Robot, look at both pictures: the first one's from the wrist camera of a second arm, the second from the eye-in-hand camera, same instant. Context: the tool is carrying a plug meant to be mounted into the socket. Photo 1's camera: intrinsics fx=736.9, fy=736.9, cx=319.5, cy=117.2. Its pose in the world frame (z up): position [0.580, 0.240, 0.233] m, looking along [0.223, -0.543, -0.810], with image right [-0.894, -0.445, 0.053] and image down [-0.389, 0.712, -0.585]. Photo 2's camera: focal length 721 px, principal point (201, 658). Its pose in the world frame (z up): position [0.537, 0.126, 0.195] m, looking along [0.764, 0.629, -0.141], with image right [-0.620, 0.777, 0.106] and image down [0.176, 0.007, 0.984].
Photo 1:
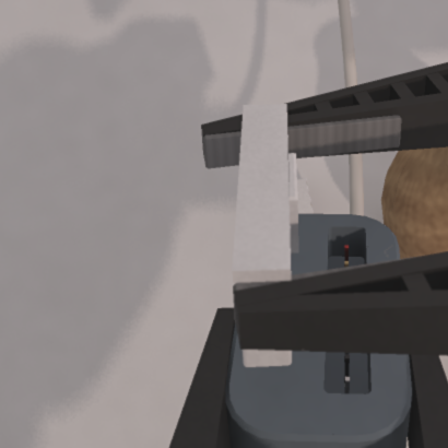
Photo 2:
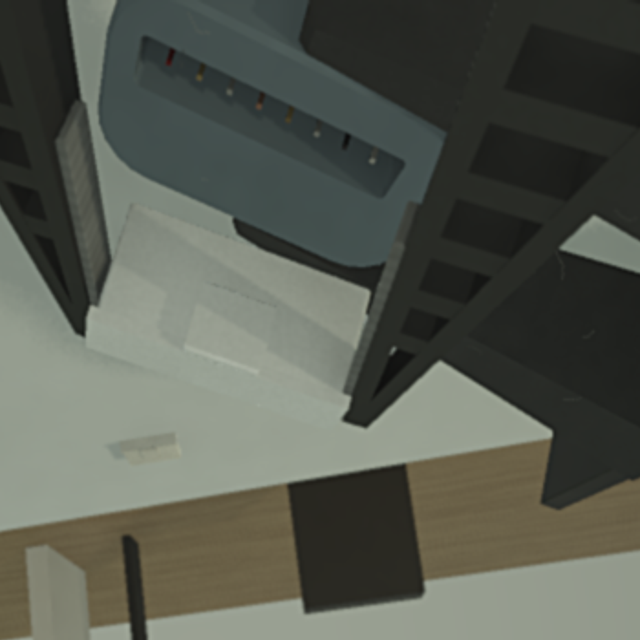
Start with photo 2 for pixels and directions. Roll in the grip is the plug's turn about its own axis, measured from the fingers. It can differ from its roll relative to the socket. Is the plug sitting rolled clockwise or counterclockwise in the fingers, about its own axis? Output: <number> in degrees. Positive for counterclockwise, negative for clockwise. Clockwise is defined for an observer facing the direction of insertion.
-11
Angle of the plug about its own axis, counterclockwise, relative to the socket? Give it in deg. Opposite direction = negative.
4
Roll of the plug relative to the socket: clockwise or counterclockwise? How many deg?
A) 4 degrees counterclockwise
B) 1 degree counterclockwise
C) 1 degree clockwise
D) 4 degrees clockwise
A
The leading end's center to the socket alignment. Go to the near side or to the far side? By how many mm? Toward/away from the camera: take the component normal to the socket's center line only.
13.0 mm to the near side
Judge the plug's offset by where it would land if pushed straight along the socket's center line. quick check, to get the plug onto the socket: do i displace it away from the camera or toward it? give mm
toward the camera, 13.0 mm
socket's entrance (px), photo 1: (347, 300)
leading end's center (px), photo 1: (268, 271)
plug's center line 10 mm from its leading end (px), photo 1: (266, 224)
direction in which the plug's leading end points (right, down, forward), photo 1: [0.00, 0.84, 0.55]
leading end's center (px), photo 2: (249, 260)
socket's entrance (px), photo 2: (270, 122)
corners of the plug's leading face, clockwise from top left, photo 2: (131, 199), (372, 289), (355, 316), (127, 232)
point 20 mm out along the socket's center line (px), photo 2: (232, 253)
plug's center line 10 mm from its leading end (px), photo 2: (232, 320)
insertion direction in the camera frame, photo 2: [0.26, -0.95, 0.16]
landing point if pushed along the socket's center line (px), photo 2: (265, 203)
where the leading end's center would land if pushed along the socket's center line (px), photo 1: (270, 315)
